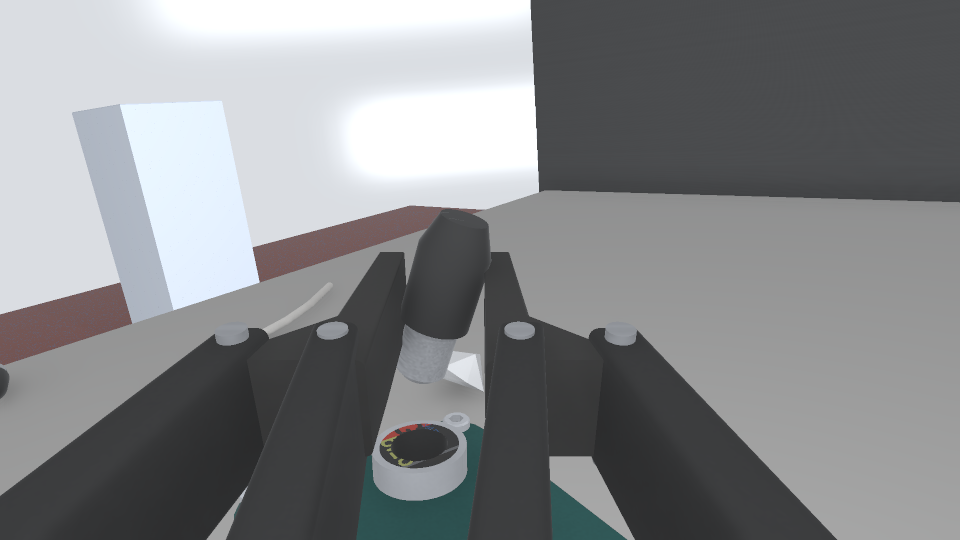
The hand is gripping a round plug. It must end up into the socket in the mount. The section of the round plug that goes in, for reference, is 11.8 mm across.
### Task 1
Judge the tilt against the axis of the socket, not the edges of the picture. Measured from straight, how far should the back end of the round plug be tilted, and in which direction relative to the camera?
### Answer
10°, away from the camera
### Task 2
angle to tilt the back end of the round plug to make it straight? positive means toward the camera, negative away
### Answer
-10°
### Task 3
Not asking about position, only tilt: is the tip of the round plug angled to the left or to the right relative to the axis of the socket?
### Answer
Left
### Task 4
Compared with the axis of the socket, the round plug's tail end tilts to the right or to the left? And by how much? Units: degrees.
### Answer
Right, 16°
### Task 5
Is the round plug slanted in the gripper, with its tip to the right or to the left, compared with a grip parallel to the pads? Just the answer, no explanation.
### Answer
Left
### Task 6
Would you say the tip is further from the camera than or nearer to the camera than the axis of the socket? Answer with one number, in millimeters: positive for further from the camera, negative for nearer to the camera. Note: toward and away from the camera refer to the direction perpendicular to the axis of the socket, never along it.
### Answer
+10.7
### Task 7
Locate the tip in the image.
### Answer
(418, 373)
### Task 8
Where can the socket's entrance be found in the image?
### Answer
(419, 444)
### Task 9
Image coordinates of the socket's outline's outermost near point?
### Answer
(420, 461)
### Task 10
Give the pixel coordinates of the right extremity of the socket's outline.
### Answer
(447, 442)
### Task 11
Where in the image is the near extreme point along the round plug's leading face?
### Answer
(418, 383)
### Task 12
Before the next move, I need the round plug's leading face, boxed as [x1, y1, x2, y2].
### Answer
[400, 362, 436, 384]
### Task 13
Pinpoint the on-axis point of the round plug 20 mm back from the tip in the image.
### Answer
(441, 295)
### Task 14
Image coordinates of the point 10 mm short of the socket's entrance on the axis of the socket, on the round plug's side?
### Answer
(417, 401)
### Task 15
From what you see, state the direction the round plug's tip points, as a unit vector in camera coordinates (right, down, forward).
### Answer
[-0.29, 0.89, 0.36]
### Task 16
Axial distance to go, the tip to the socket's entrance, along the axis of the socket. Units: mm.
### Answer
11.5 mm
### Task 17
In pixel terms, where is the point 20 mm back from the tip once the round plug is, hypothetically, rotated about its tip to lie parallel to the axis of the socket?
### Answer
(415, 288)
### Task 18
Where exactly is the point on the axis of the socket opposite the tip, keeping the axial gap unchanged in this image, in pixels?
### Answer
(417, 395)
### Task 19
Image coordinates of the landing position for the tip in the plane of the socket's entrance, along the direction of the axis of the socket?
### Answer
(420, 418)
